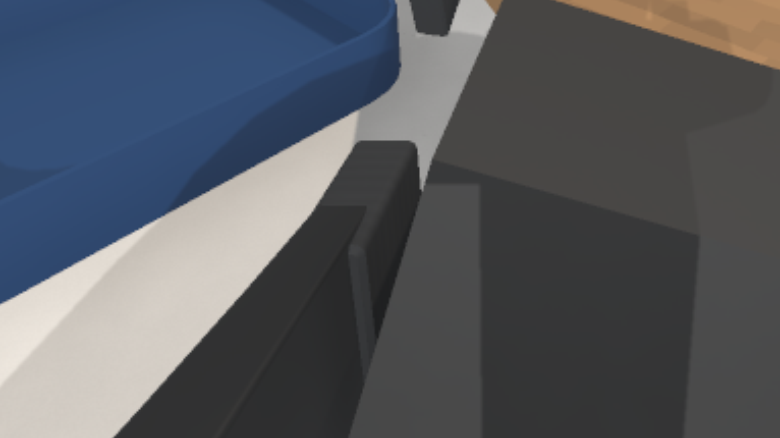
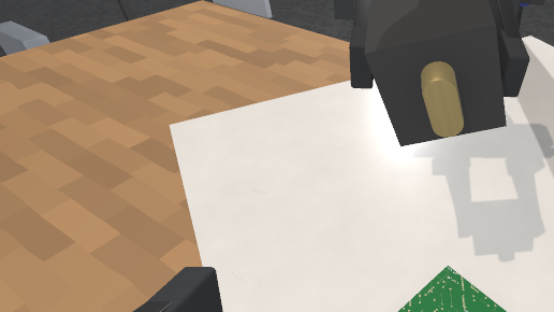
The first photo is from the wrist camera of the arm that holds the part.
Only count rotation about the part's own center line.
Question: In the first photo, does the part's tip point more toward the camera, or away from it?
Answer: away

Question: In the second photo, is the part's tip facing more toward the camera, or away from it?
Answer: toward

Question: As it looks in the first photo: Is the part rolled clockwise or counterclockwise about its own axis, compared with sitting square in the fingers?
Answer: clockwise

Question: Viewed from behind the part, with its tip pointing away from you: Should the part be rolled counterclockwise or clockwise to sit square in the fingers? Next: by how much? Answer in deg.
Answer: counterclockwise, 18.5°
